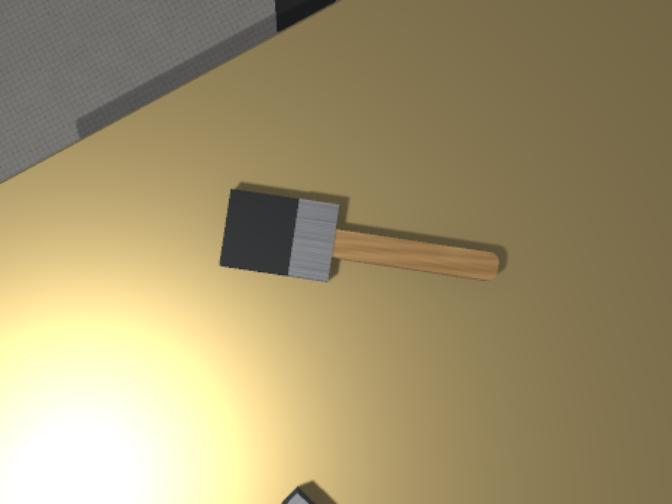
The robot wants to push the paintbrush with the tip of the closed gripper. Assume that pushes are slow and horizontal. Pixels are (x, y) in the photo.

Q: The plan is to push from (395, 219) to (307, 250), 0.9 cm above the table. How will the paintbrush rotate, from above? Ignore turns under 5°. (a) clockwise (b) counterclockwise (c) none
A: c

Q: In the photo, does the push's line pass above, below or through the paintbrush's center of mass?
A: Through it

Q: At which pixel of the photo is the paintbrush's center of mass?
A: (331, 243)

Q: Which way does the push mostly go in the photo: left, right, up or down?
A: left
